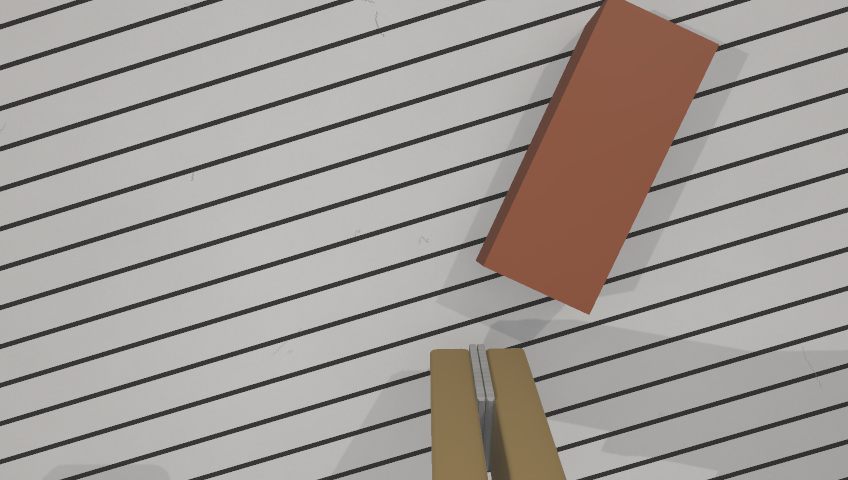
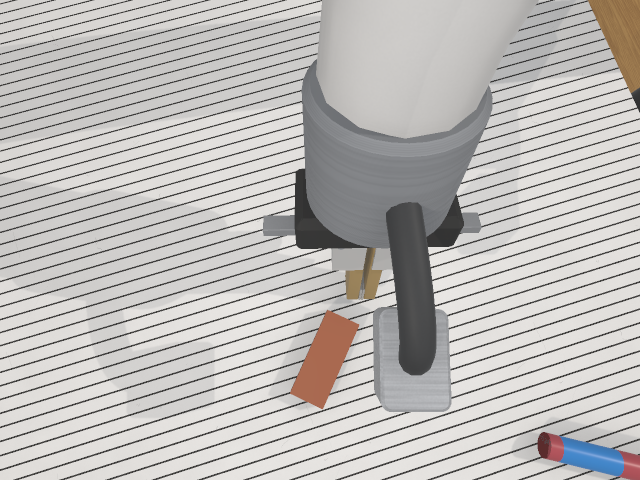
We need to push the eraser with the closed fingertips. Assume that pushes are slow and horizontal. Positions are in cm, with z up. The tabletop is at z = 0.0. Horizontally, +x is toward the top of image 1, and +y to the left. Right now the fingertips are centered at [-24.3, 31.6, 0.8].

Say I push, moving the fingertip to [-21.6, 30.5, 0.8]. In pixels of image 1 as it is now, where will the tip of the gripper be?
[525, 257]

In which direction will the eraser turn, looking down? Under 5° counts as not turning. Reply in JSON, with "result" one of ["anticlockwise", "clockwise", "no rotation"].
{"result": "no rotation"}
